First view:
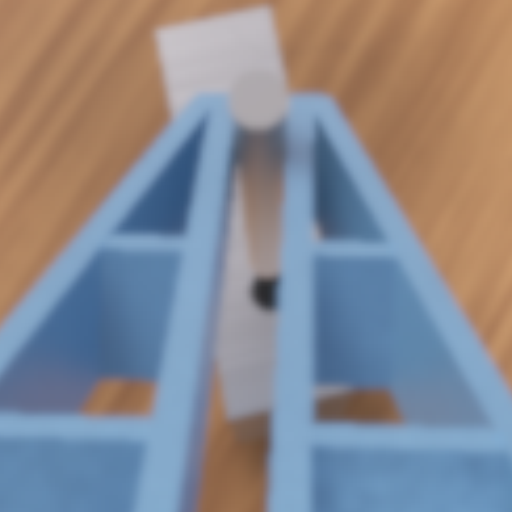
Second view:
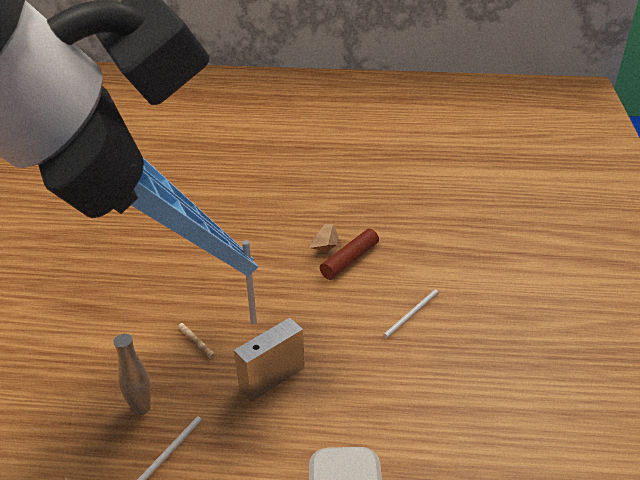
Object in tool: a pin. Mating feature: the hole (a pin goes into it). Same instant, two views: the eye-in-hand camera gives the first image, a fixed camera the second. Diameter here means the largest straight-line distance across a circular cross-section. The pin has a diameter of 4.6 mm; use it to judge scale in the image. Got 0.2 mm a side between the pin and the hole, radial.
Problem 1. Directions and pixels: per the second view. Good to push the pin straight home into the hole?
Yes. It's lined up and straight, so slide it straight in.
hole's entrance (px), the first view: (269, 290)
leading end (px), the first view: (267, 256)
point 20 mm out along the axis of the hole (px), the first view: (268, 264)
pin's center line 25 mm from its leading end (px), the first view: (264, 212)
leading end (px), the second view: (253, 322)
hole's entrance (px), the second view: (256, 347)
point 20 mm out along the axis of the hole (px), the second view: (254, 327)
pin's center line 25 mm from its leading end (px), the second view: (251, 295)
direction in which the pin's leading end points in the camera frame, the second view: [0.01, 0.78, 0.62]
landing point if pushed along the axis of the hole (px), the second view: (256, 347)
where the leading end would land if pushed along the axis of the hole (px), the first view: (269, 289)
